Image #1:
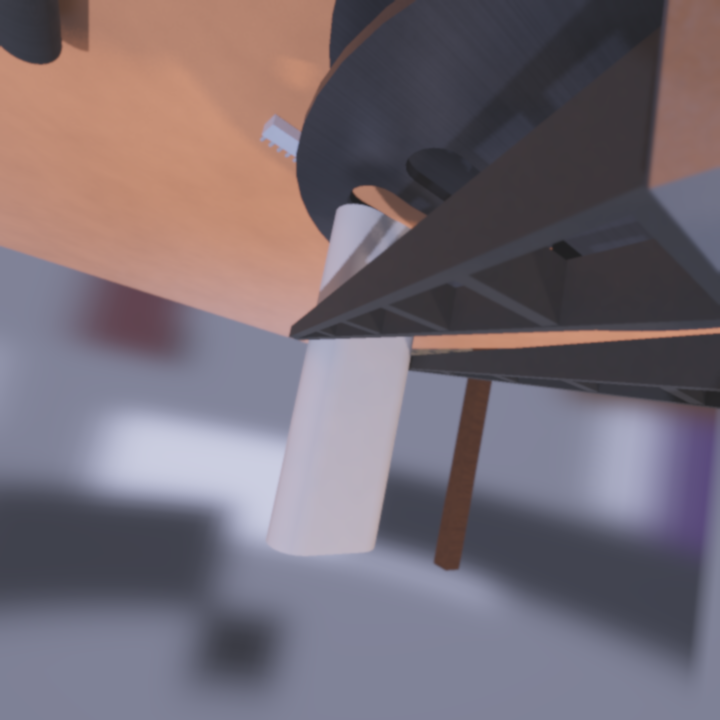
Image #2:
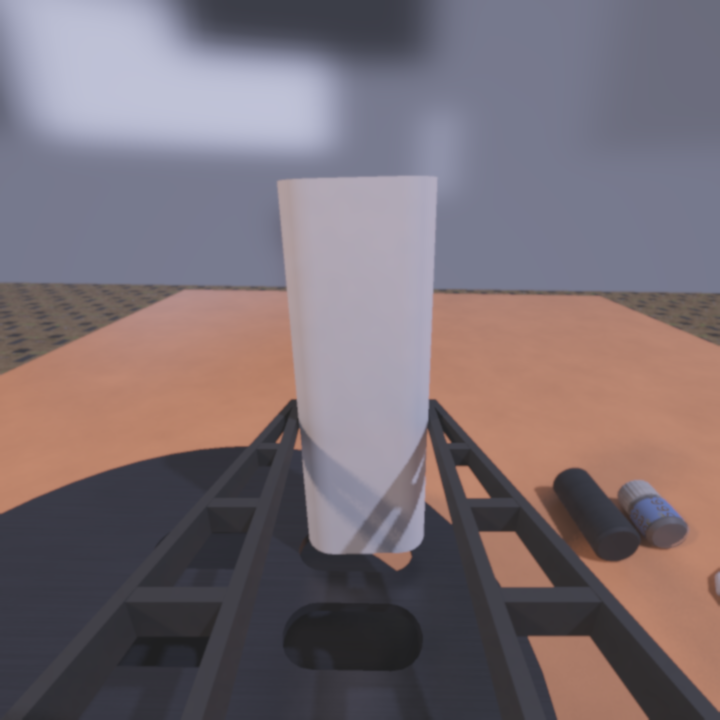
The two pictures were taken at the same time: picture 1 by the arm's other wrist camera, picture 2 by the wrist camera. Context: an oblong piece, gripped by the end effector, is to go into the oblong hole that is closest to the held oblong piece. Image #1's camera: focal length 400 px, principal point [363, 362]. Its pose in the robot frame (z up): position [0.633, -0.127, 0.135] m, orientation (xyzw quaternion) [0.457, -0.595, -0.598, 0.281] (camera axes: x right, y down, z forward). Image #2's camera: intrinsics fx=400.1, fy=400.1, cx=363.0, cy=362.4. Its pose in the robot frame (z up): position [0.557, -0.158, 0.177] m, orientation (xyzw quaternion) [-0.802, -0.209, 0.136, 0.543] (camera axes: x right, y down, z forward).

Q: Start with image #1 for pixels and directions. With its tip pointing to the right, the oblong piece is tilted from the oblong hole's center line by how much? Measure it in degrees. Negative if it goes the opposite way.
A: -1
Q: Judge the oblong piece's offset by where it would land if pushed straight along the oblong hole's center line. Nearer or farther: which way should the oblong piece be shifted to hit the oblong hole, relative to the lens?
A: Farther
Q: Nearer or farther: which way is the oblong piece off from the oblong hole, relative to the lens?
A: Nearer
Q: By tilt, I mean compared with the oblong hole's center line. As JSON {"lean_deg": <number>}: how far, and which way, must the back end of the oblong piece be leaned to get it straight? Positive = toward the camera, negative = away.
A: {"lean_deg": 2}
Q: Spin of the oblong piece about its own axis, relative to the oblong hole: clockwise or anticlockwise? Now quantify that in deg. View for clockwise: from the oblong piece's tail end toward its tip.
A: anticlockwise, 1 deg
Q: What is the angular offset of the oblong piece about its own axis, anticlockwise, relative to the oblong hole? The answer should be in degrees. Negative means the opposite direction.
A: +1
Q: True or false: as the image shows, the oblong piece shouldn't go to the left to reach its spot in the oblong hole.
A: True
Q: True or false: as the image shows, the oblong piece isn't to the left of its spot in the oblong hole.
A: False
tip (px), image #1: [385, 230]
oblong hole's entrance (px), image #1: [397, 215]
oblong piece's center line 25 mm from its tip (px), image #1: [372, 293]
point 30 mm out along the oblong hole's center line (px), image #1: [381, 288]
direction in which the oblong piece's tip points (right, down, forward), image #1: [0.20, -0.98, 0.09]
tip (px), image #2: [366, 531]
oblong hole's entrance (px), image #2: [355, 548]
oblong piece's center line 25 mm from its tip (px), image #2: [364, 474]
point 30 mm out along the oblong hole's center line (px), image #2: [356, 482]
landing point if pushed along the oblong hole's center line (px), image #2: [366, 548]
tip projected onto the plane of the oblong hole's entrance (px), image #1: [390, 210]
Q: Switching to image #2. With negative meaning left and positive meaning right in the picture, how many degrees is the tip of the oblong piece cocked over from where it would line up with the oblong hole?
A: 2°
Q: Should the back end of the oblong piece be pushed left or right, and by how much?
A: Right, 2°
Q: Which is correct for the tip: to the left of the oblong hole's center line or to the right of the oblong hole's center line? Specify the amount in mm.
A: right, 3.8 mm
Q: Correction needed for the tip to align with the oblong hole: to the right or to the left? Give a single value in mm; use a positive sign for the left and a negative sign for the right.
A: +3.8
